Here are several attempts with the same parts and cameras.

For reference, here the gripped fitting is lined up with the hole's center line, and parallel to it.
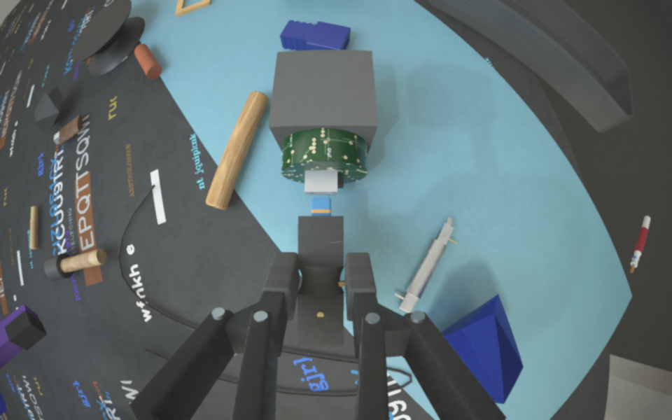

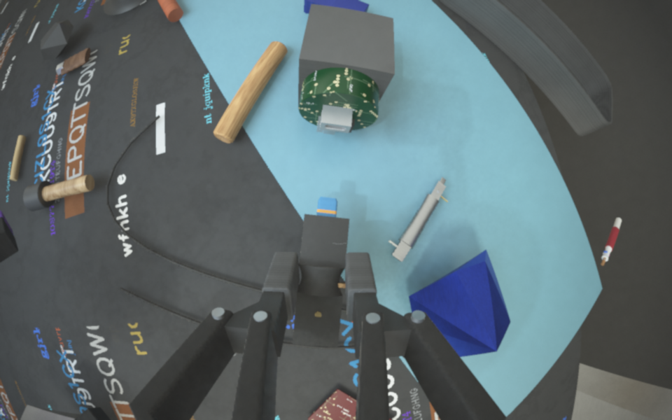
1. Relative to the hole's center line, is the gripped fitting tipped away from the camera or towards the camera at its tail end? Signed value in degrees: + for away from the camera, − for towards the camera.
0
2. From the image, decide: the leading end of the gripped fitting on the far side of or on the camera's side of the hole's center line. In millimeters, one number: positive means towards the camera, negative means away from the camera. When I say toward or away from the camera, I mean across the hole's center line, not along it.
0.4
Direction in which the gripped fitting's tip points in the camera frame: [0.09, -0.99, 0.15]

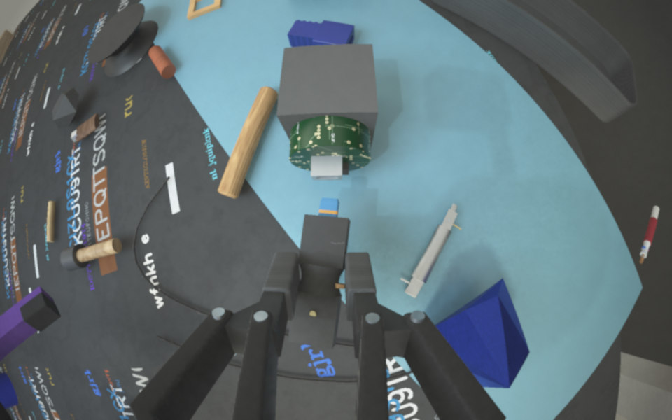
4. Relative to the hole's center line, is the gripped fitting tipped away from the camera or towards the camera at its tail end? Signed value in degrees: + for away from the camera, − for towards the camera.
-1
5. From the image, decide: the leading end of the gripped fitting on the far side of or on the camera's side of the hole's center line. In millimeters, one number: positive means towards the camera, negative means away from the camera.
4.1
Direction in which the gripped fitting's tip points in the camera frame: [0.12, -0.98, 0.18]

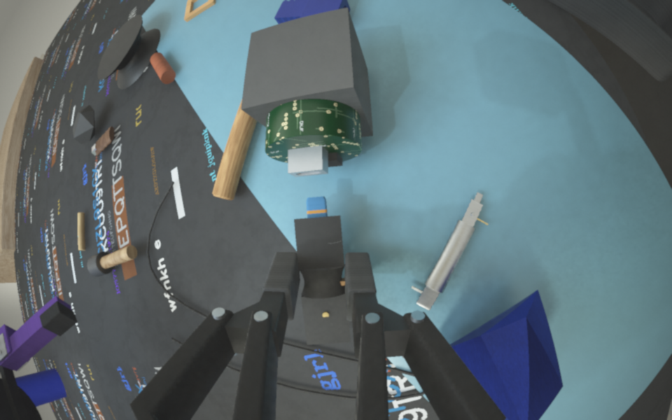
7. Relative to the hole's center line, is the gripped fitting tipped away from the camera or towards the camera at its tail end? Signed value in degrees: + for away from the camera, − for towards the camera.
5
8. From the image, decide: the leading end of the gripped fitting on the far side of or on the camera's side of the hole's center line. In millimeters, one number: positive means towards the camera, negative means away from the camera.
-10.8
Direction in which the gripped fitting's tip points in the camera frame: [-0.08, -1.00, 0.01]

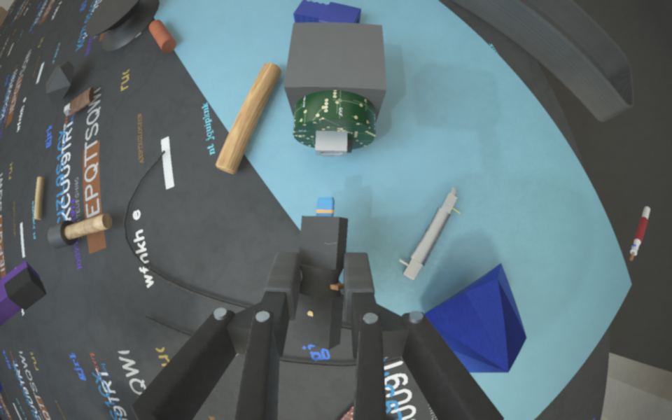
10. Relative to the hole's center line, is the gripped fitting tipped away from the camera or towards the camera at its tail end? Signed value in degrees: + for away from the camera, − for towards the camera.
2
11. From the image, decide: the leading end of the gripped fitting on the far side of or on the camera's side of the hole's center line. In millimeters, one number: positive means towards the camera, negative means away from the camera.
2.5
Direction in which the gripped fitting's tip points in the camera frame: [0.07, -0.99, 0.09]

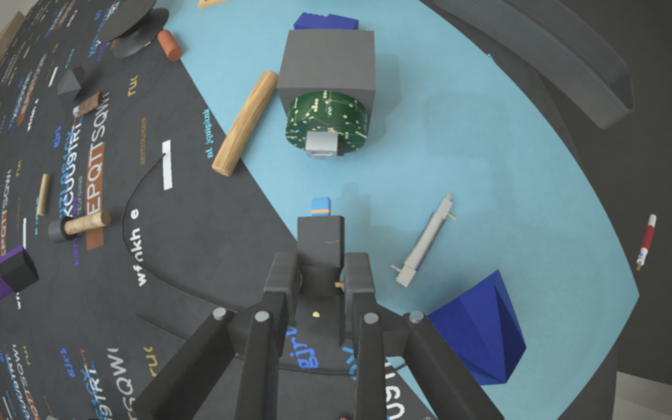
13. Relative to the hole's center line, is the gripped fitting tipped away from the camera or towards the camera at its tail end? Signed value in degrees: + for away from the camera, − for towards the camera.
3
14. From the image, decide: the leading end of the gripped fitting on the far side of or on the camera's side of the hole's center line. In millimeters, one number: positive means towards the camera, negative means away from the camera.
0.3
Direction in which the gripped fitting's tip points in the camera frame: [0.00, -0.99, 0.14]

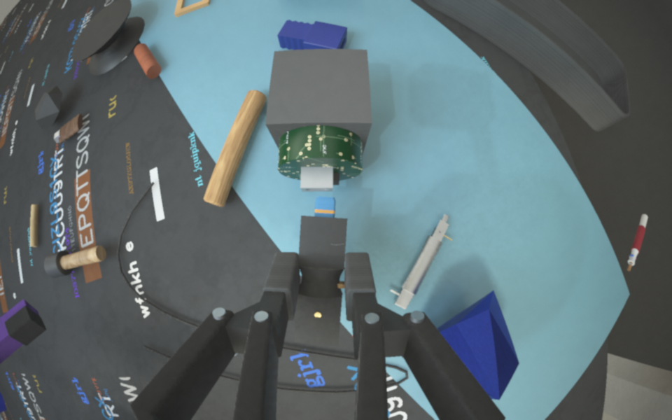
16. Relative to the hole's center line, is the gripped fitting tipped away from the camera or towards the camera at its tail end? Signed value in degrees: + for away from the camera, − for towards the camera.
6
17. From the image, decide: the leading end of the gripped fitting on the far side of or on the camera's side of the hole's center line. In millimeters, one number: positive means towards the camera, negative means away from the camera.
5.4
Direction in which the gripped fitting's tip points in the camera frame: [0.07, -1.00, 0.04]

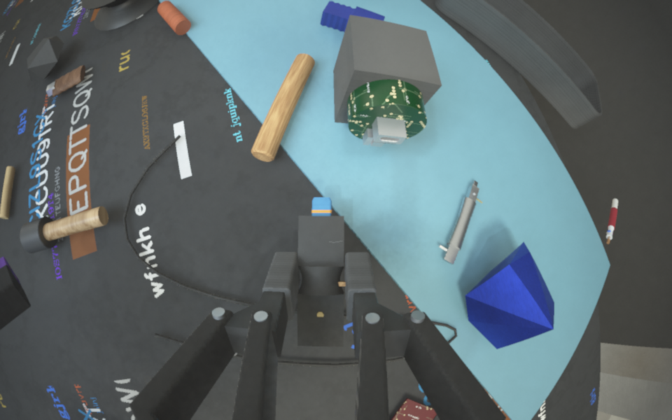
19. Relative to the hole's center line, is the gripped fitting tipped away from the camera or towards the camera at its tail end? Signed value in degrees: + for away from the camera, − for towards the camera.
2
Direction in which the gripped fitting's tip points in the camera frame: [0.01, -0.99, 0.16]
